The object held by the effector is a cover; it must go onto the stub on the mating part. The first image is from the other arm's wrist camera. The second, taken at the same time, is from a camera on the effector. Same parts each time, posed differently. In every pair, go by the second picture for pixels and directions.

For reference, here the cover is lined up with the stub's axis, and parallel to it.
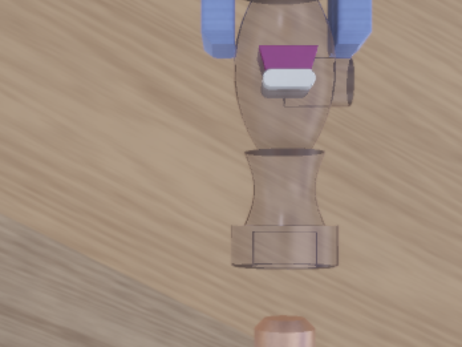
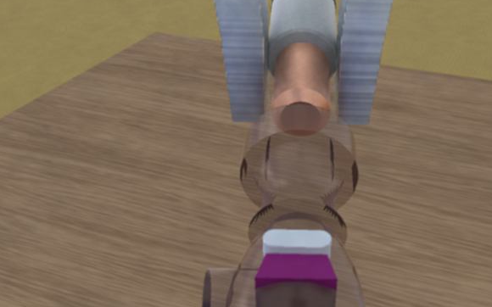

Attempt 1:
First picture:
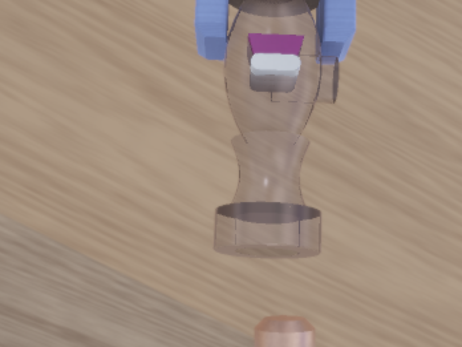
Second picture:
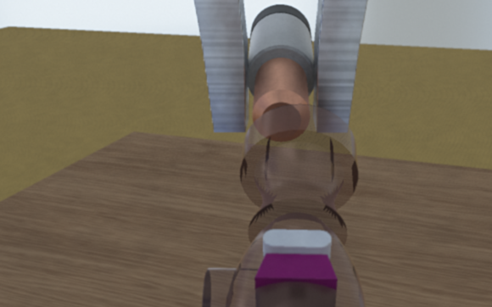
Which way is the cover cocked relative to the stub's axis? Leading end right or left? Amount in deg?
2.6° right
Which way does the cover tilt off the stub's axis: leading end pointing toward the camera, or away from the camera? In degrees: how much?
9.6° toward
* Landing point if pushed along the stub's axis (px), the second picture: [298, 119]

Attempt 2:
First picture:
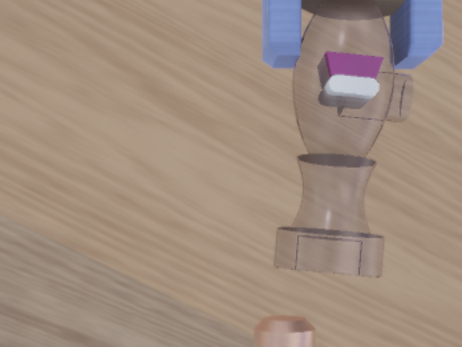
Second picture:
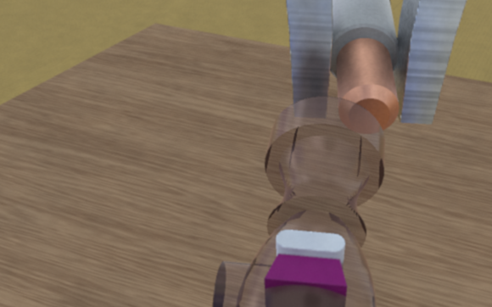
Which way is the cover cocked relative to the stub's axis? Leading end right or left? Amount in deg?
5.7° right
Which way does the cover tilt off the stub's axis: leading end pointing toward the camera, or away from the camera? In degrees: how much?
2.4° toward
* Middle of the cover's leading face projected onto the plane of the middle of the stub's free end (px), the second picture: [326, 113]

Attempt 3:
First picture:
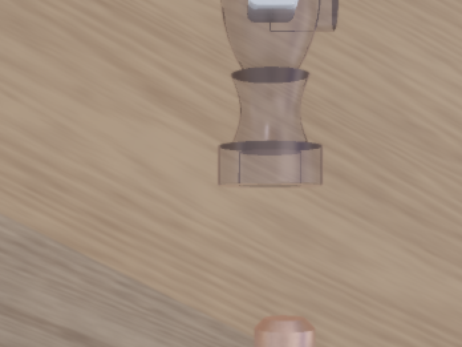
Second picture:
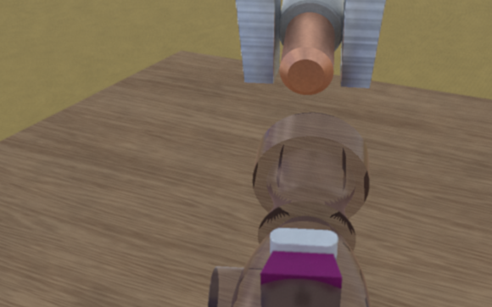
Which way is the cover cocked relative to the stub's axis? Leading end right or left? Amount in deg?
0.2° right
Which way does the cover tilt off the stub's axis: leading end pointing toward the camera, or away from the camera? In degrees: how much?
0.2° away
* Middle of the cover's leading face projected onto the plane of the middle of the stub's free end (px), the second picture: [317, 89]

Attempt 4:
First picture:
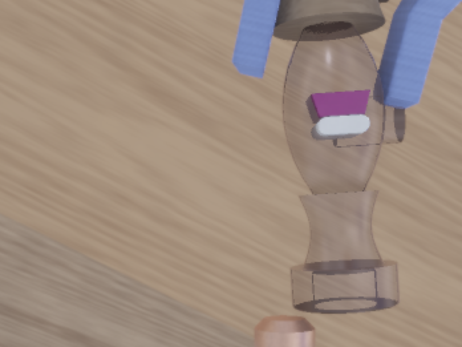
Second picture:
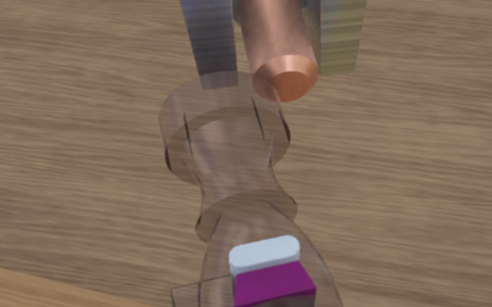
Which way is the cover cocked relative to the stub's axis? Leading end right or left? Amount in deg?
4.0° left
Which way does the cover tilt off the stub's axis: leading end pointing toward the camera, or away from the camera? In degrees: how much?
1.3° away
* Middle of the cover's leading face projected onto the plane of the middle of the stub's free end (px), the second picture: [218, 103]

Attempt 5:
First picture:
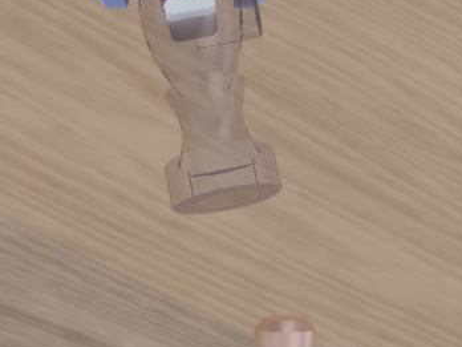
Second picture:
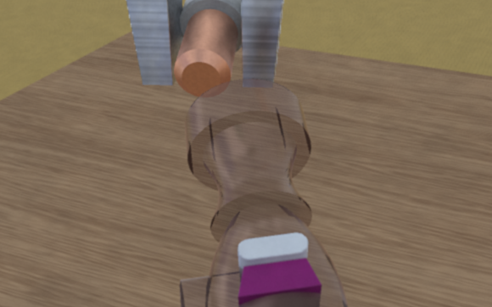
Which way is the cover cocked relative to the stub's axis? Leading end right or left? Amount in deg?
13.0° left
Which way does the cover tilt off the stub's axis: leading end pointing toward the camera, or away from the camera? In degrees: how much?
7.6° toward
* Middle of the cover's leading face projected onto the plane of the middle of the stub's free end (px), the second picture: [253, 56]
